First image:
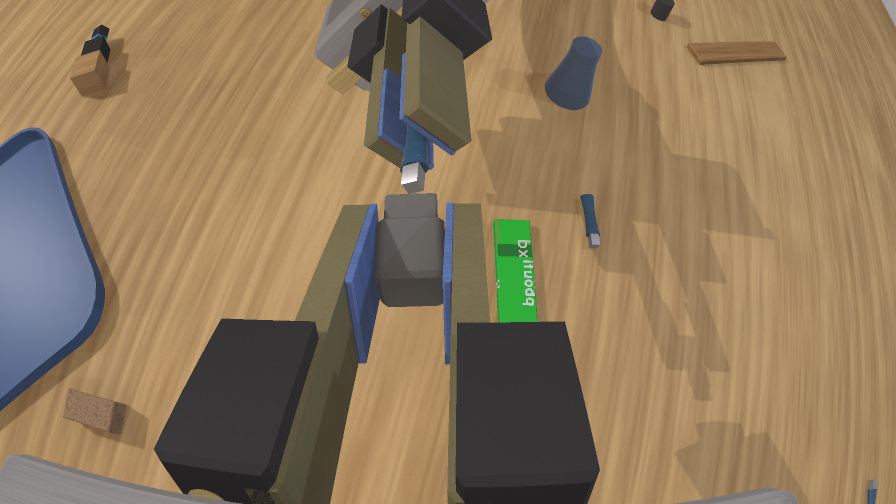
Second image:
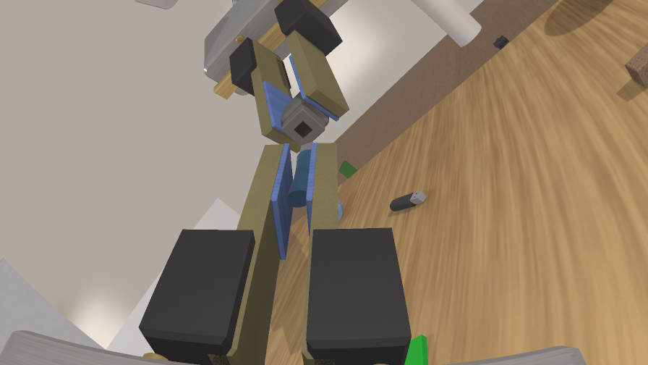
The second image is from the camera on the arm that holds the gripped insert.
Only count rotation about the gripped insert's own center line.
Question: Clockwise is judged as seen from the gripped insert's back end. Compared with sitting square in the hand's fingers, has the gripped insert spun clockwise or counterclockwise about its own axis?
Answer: counterclockwise
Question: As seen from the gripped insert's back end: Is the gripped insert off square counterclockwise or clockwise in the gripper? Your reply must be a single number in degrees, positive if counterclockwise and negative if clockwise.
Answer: 22
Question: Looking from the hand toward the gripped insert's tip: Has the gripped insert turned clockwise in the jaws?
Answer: no
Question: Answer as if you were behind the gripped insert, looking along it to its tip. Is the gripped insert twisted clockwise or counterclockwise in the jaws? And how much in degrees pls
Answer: 22° counterclockwise
